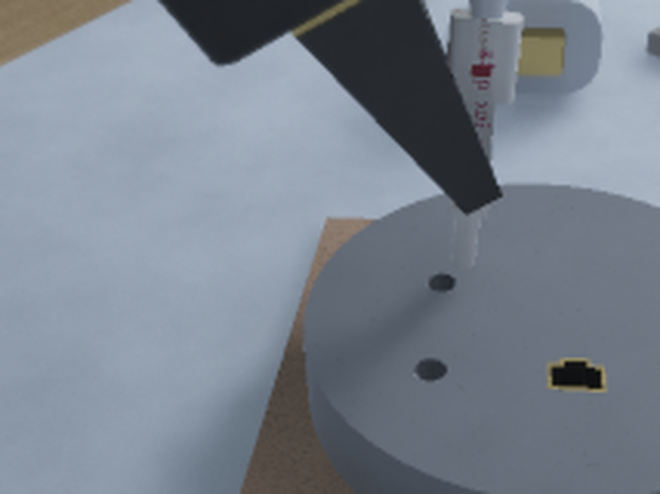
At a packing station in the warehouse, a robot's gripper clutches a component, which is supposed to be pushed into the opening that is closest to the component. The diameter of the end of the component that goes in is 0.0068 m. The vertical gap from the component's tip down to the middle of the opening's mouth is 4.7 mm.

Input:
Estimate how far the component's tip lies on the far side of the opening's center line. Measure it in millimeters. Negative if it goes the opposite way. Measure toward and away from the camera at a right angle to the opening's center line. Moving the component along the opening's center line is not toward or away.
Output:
3

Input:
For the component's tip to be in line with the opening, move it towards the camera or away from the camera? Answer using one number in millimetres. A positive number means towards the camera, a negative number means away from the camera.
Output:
3

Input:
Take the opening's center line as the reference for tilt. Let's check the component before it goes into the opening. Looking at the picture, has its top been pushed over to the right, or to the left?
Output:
Right

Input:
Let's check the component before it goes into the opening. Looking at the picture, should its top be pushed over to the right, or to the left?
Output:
Left

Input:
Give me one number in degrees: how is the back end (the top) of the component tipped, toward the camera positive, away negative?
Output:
-5°

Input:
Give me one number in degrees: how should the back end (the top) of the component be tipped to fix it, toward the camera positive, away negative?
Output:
+5°

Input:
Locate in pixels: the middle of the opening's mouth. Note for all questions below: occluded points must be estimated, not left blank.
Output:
(441, 282)

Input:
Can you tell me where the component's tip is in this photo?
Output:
(462, 263)

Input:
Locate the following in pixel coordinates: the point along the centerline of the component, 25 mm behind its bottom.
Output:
(470, 183)

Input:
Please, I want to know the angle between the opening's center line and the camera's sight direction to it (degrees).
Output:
53

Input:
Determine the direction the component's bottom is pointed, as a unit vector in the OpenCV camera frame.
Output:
[-0.07, 0.89, 0.44]

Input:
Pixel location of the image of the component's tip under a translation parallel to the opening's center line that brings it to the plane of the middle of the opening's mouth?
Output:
(462, 276)

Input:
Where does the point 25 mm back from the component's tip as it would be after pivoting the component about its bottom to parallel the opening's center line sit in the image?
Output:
(463, 187)

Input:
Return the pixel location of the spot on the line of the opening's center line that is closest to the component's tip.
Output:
(441, 269)
